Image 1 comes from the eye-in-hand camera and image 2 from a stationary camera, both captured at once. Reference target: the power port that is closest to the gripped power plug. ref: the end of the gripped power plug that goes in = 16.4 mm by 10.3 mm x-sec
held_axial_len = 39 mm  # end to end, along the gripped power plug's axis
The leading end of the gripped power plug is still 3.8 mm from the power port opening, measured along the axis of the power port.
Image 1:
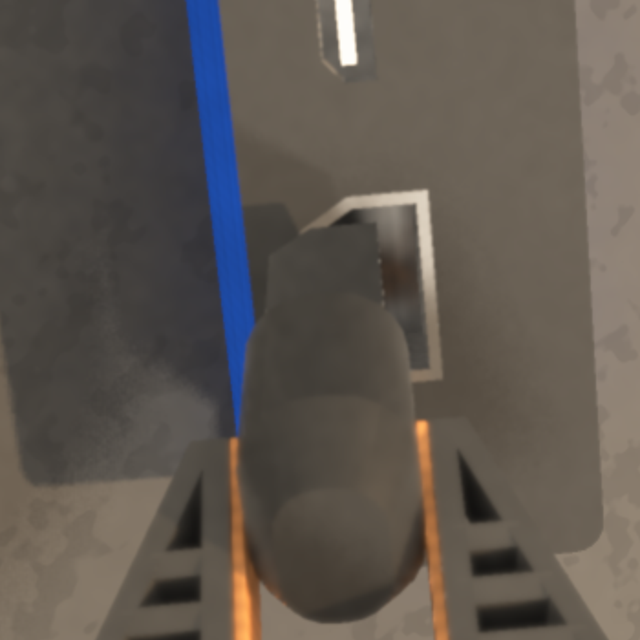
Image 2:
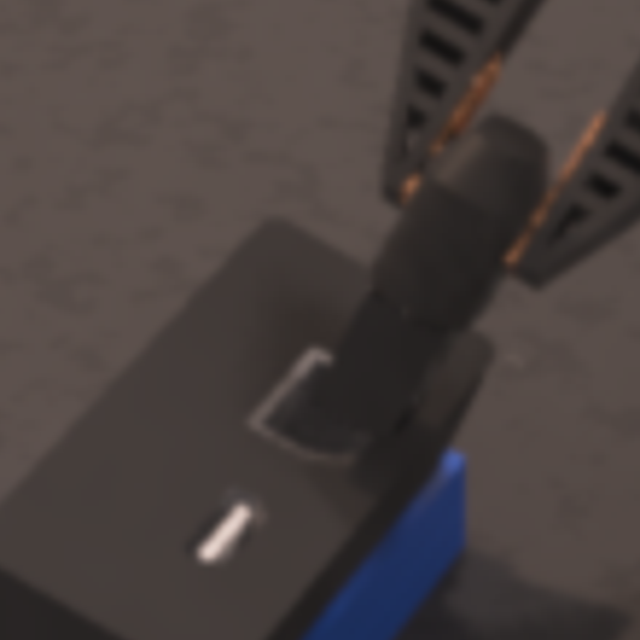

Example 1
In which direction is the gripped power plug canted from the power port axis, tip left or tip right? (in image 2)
left

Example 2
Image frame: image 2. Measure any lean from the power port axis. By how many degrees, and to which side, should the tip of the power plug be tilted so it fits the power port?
3° to the right

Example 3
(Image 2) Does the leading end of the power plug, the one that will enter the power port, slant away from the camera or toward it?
toward

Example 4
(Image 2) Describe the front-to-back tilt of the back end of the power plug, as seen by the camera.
Leaning away from the camera

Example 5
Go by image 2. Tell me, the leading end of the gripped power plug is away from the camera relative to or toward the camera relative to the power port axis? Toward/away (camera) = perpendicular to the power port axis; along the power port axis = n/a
toward

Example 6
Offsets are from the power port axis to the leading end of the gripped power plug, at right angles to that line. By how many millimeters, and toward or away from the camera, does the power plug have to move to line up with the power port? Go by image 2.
0.6 mm away from the camera.
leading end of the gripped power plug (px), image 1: (329, 303)
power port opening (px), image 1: (370, 291)
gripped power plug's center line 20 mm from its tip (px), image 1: (331, 417)
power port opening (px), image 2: (326, 412)
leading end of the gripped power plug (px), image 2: (365, 406)
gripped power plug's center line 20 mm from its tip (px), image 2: (440, 268)
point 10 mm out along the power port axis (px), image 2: (354, 352)
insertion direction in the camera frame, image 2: [-0.44, 0.72, 0.53]
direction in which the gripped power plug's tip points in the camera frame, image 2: [-0.50, 0.82, 0.28]
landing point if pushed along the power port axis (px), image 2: (354, 429)
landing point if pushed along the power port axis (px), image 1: (330, 295)

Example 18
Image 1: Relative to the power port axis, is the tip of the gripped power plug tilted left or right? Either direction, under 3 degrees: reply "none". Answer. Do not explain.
none

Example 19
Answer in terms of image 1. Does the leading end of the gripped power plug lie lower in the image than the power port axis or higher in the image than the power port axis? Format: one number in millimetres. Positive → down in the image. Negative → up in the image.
0.3
